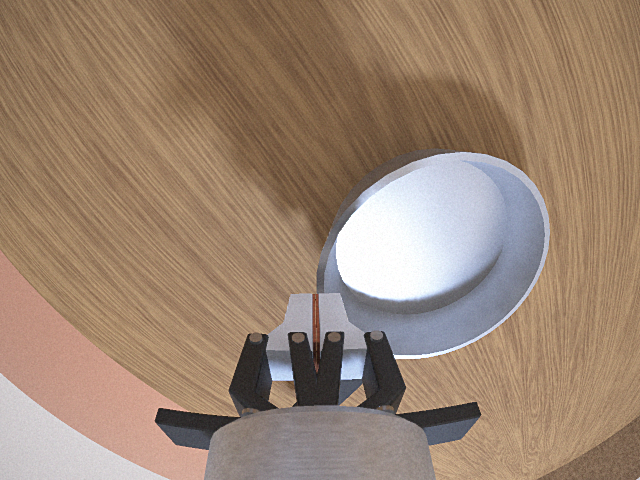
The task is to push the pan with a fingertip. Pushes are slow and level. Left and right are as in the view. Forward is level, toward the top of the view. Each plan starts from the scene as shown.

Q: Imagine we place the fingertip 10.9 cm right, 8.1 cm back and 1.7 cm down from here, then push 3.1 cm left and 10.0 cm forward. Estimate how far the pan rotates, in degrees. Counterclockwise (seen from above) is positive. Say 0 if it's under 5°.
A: 35

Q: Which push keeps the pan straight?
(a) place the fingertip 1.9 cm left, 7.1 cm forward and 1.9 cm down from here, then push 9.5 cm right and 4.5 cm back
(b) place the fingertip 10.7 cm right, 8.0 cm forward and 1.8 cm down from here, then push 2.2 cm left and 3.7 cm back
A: (b)

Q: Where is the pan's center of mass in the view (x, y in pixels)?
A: [420, 270]

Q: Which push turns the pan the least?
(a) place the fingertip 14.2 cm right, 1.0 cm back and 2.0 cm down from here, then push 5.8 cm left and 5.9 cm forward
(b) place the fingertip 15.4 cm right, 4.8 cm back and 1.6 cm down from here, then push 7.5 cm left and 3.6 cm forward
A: (b)
